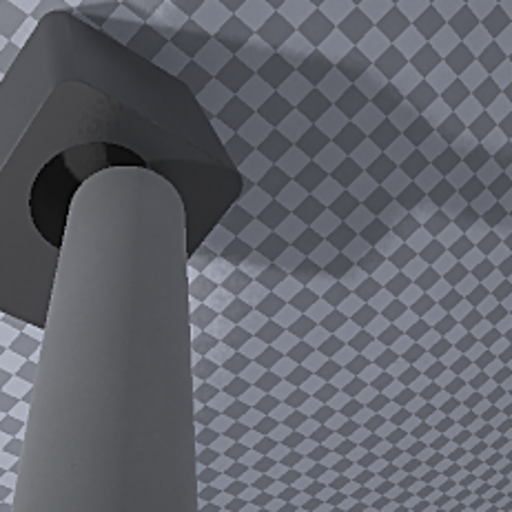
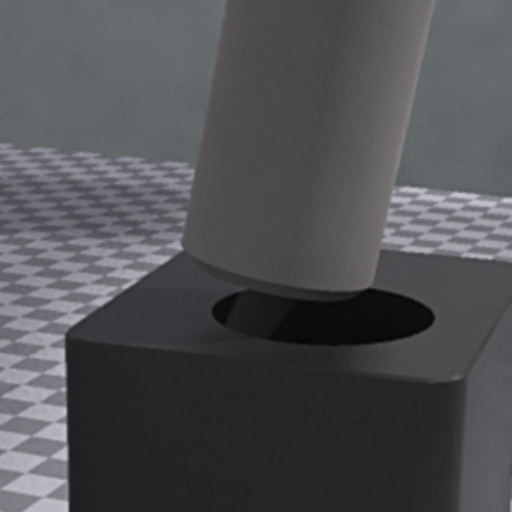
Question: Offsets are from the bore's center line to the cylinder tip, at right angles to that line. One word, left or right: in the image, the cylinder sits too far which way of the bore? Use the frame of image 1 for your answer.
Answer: right

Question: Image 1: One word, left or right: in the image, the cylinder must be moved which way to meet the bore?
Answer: left

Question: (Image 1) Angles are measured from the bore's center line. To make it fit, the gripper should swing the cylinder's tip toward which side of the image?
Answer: Left

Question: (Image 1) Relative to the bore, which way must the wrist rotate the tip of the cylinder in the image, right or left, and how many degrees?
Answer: Left, 10 degrees

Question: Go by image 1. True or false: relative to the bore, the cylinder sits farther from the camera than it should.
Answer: True

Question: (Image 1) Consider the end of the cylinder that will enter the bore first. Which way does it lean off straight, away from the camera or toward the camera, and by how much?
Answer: Away from the camera, 3°

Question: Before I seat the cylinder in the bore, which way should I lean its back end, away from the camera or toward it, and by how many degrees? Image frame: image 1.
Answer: Away from the camera, by 3 degrees.
